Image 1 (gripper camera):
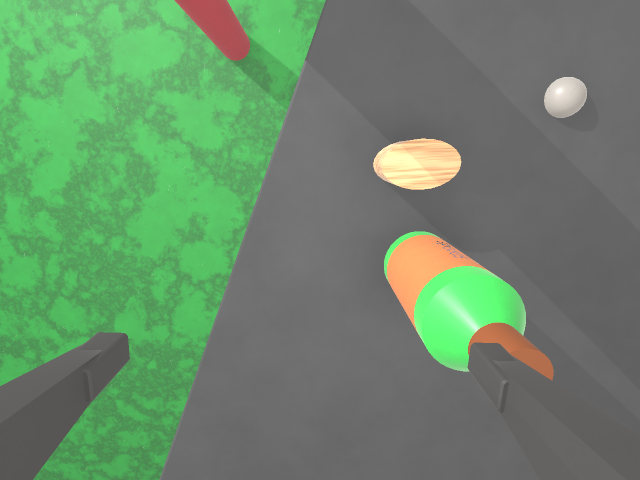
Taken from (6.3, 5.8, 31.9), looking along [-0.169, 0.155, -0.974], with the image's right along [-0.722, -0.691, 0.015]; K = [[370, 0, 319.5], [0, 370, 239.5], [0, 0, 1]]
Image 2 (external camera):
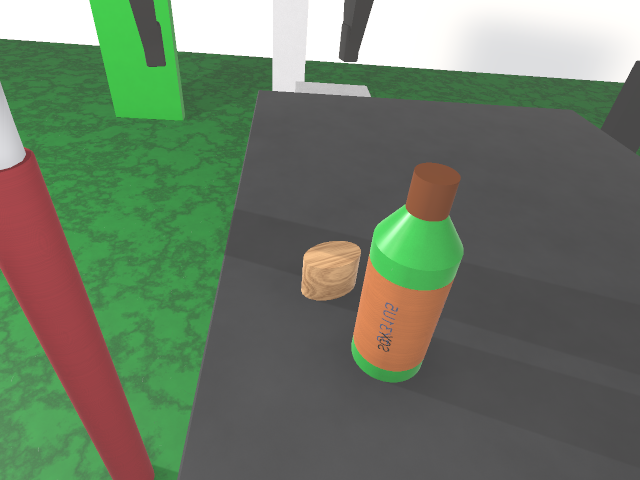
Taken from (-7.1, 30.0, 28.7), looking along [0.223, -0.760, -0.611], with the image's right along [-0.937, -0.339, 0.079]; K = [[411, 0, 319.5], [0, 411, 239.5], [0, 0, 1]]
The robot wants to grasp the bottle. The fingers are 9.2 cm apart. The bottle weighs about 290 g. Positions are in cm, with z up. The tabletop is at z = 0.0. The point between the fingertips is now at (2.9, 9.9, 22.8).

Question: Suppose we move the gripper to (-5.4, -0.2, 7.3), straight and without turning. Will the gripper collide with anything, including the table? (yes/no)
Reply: no
